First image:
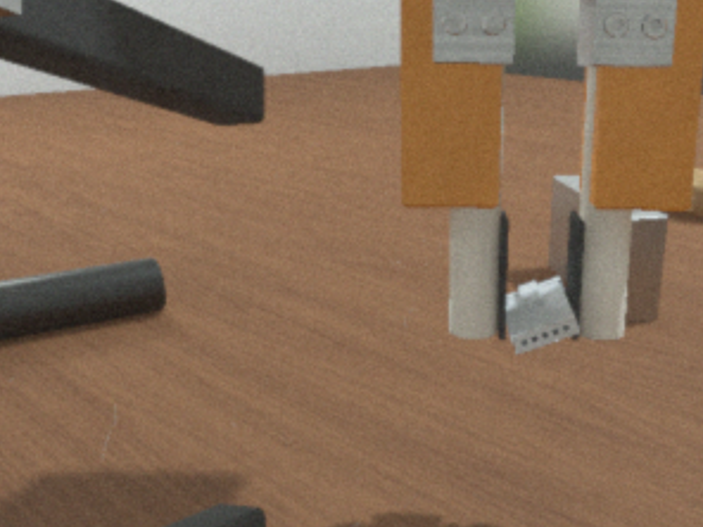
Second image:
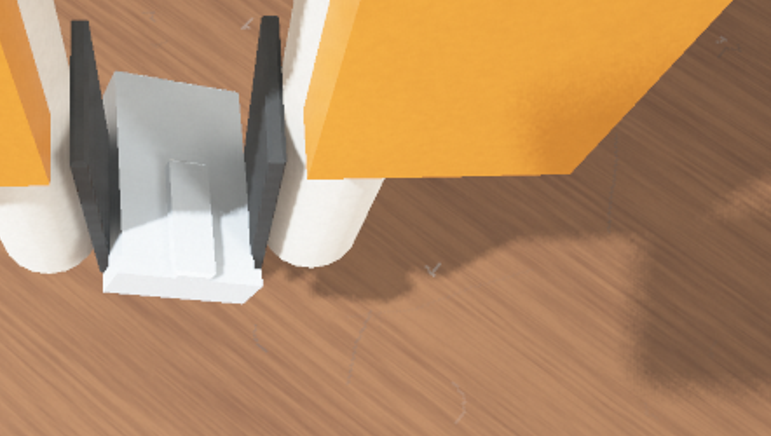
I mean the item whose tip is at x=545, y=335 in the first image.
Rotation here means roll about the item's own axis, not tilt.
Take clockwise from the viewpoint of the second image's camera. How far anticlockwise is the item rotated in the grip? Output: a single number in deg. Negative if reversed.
-21

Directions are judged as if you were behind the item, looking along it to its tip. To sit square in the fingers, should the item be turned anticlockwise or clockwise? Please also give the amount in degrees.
anticlockwise, 21°

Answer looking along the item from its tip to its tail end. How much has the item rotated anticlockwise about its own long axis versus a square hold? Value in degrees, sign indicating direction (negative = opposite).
+21
